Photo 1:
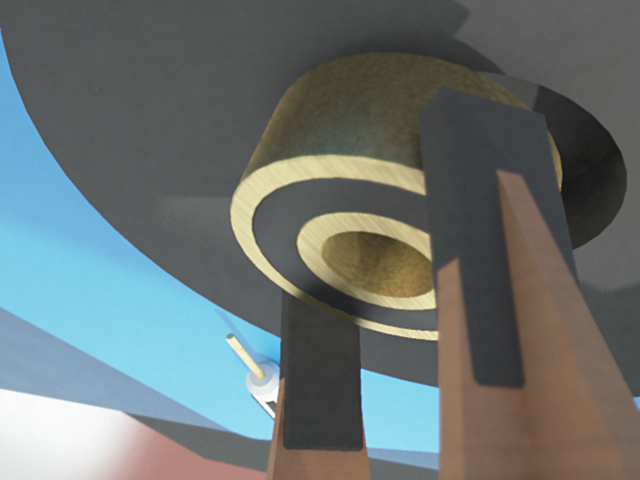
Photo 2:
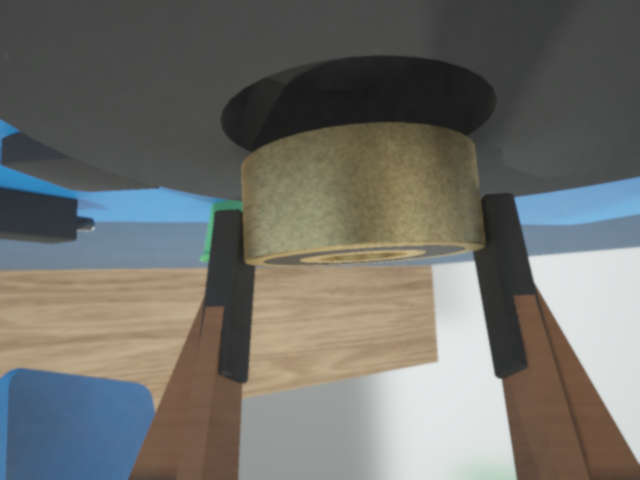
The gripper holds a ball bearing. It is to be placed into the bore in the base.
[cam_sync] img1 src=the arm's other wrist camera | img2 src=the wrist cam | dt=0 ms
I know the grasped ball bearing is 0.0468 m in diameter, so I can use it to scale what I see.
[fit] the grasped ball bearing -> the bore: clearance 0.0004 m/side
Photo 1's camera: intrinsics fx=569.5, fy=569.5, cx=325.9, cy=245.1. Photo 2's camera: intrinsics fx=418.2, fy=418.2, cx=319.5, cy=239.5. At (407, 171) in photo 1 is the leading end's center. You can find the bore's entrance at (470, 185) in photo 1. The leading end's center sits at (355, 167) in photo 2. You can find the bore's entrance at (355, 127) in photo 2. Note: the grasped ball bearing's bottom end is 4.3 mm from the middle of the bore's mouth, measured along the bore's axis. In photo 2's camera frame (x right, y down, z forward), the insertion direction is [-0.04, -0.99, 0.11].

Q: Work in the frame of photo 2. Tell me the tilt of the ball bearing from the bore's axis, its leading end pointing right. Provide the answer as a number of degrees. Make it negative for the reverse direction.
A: -1
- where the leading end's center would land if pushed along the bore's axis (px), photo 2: (354, 147)
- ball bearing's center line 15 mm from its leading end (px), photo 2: (360, 239)
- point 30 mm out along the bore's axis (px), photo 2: (363, 294)
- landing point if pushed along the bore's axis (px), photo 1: (413, 152)
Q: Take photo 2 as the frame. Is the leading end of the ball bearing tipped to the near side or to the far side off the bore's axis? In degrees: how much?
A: 0 degrees
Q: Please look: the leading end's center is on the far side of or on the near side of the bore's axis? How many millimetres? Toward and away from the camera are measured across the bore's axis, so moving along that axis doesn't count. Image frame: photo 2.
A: far side, 11.5 mm
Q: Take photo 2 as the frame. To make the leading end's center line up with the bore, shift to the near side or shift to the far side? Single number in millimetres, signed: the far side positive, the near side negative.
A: -11.5
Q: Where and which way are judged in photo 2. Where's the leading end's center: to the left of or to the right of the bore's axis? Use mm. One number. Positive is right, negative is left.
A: -0.3
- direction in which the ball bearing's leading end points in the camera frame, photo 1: [0.30, -0.82, 0.49]
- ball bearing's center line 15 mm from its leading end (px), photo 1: (384, 246)
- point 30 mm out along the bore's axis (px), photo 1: (434, 341)
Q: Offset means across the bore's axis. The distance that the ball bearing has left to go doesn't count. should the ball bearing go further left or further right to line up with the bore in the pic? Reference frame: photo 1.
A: further right
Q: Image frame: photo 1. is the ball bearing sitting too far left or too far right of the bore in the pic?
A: too far left
